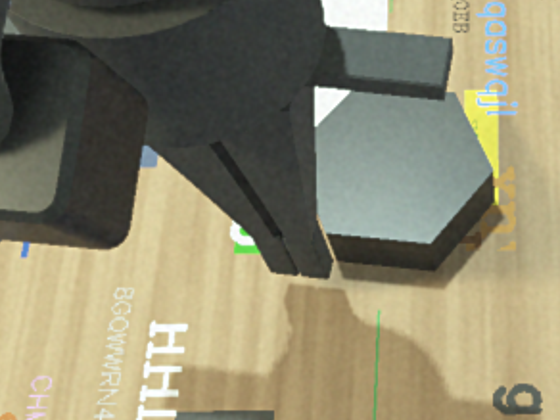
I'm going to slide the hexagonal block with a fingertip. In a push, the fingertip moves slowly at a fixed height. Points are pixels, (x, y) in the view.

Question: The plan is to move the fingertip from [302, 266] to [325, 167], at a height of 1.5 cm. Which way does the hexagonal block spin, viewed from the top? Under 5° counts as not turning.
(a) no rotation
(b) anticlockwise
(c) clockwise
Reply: c
